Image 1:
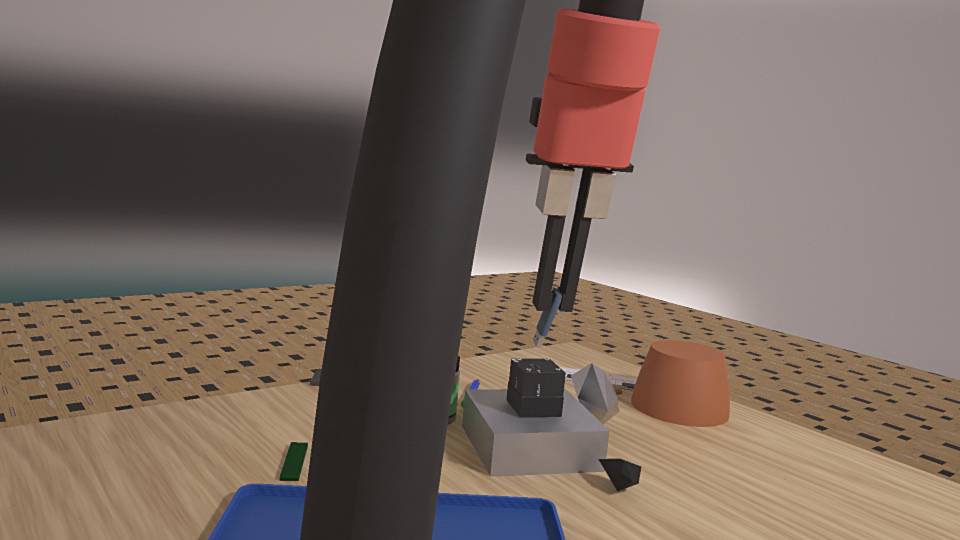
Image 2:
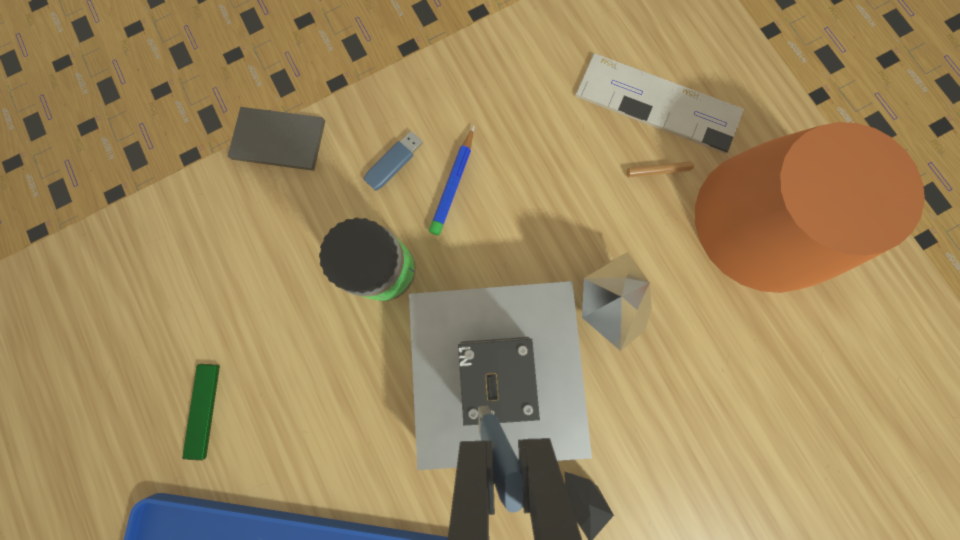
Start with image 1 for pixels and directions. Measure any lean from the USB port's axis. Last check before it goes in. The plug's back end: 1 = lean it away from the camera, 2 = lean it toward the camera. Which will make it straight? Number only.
1

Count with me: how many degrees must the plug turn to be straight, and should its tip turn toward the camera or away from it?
9.1 degrees, toward the camera.

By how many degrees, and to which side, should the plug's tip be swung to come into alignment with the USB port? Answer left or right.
15.0 degrees, right

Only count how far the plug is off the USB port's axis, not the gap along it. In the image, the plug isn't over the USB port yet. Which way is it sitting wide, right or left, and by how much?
Left, 1 mm

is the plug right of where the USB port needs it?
no

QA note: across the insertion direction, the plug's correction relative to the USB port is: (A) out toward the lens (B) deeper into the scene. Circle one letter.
B

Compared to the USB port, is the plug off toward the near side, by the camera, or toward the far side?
Toward the near side, 11 mm.
